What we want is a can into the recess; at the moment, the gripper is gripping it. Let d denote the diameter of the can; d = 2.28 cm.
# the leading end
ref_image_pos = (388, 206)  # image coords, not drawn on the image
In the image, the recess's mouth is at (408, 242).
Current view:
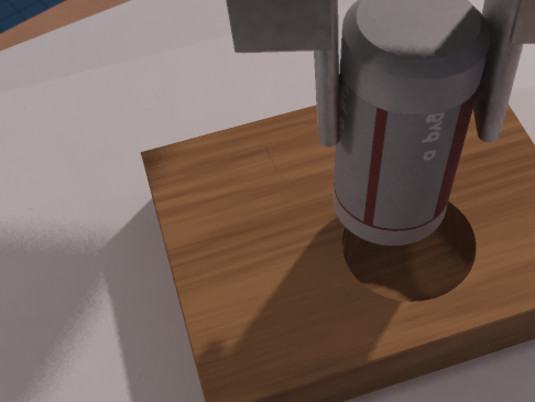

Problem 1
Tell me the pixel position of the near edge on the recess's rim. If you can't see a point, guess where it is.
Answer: (402, 301)
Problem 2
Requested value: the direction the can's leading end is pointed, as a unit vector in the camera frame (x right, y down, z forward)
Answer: [-0.02, 0.55, 0.83]
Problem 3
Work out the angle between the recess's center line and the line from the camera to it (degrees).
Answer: 33°
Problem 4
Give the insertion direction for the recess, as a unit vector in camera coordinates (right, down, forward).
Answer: [0.04, 0.50, 0.86]
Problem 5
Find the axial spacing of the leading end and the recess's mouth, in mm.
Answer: 6.1 mm
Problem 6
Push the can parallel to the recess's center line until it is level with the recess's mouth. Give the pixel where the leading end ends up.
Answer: (386, 223)
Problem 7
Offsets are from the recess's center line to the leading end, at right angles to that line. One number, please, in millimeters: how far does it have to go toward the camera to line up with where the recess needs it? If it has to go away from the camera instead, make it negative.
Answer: +4.3 mm
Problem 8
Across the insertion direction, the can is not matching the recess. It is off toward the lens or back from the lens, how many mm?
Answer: Back from the lens, 4.3 mm.
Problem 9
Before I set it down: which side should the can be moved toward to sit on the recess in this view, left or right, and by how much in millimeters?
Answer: Right, 5.0 millimeters
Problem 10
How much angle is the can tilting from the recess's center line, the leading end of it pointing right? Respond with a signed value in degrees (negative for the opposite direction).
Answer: -3
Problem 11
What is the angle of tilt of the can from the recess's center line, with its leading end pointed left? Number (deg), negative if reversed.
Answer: 3
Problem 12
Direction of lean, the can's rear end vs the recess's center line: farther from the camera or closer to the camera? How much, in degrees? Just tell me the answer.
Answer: Farther, 4°
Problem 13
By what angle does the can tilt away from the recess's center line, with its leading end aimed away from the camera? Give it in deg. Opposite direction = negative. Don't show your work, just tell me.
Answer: -4
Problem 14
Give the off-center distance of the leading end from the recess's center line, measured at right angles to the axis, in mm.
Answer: 6.5 mm
